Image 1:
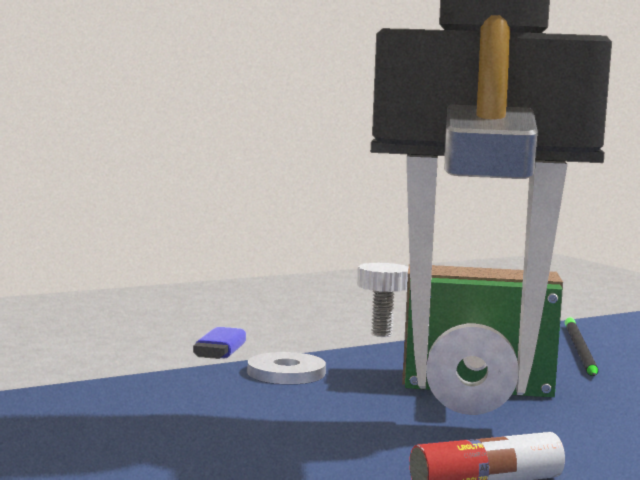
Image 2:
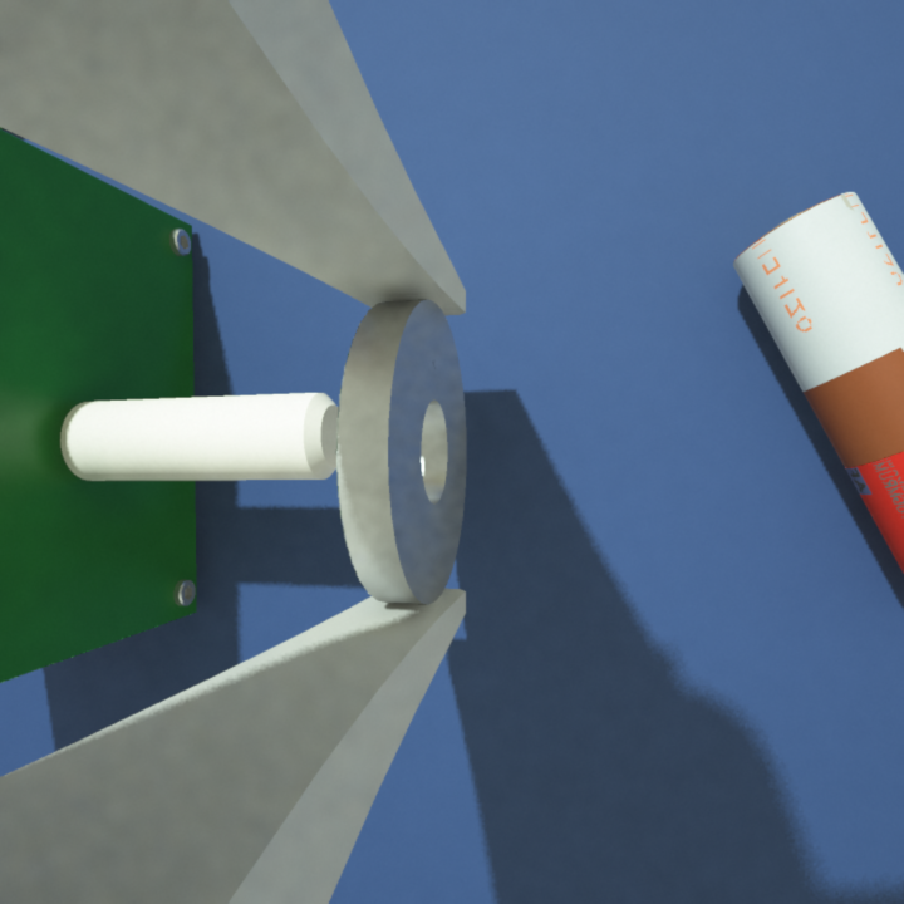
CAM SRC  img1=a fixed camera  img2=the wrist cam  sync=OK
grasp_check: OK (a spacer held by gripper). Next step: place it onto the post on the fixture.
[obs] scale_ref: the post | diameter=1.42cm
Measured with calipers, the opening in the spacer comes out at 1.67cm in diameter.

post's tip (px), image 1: [476, 358]
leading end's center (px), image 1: [471, 367]
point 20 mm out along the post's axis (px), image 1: [478, 368]
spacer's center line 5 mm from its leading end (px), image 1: [472, 370]
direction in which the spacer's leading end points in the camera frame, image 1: [0.11, -0.18, 0.98]
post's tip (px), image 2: [334, 435]
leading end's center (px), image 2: [392, 452]
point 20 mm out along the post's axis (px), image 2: [452, 433]
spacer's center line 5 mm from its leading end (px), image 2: [422, 452]
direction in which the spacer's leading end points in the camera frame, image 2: [-0.97, 0.00, 0.23]
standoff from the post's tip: 9.2 mm
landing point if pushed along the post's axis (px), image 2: [340, 452]
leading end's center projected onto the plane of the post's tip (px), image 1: [471, 362]

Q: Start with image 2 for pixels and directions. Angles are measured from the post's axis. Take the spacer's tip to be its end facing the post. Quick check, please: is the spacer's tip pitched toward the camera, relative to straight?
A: Yes

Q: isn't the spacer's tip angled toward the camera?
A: yes

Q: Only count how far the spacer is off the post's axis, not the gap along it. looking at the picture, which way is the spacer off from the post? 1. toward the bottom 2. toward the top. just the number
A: 1

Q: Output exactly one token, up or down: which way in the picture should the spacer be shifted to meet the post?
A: up

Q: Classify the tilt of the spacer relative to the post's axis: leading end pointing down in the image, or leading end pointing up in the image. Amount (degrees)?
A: 1 degree up

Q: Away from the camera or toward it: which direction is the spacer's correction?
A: Toward the camera.

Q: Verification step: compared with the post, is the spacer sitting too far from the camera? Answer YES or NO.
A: YES
